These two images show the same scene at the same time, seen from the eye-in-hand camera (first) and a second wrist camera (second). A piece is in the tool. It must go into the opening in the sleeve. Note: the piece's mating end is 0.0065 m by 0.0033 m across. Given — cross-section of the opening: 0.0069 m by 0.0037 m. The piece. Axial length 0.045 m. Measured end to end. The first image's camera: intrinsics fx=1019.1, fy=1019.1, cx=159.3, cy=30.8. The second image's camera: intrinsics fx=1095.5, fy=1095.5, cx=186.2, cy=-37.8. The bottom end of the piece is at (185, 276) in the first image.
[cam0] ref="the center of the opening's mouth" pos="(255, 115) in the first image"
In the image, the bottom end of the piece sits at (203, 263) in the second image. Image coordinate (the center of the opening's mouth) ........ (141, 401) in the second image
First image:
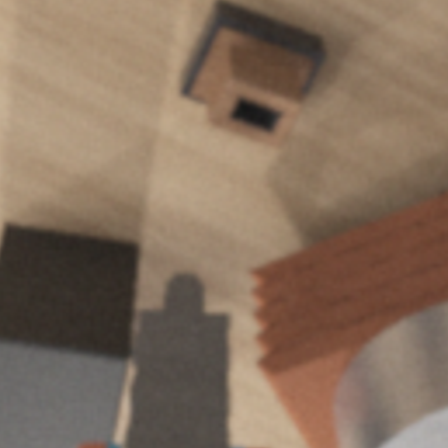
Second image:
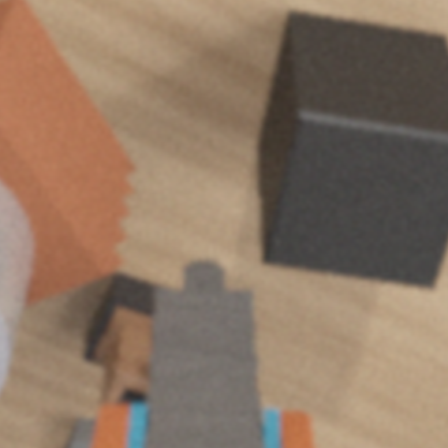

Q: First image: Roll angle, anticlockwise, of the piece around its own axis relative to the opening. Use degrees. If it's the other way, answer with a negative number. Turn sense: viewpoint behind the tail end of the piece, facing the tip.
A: 21

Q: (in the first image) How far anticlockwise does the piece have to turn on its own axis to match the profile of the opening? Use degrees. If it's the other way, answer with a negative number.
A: -21

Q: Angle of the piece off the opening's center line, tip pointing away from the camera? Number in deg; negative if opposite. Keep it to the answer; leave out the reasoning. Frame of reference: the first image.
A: -6

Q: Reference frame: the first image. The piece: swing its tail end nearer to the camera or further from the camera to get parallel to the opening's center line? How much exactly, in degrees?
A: 6 deg nearer

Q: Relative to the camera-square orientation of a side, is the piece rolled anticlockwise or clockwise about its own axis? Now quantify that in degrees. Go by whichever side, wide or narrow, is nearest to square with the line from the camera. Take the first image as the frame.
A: 1 deg anticlockwise

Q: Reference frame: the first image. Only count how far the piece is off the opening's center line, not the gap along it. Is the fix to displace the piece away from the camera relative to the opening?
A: No

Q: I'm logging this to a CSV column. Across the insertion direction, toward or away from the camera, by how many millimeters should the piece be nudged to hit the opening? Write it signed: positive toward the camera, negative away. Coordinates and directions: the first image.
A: 30.0
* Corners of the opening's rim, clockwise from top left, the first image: (240, 97), (281, 113), (271, 132), (230, 117)
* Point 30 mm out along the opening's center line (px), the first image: (267, 235)
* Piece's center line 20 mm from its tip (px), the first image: (181, 373)
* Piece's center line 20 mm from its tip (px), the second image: (203, 349)
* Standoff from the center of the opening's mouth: 0.5 mm
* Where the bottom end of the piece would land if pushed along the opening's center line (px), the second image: (203, 261)
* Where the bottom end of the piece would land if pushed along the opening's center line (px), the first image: (185, 274)

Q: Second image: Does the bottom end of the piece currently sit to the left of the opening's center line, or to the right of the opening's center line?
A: Right

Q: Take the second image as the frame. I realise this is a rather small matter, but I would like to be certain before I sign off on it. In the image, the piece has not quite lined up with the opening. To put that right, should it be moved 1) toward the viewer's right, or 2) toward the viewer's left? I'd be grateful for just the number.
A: 2
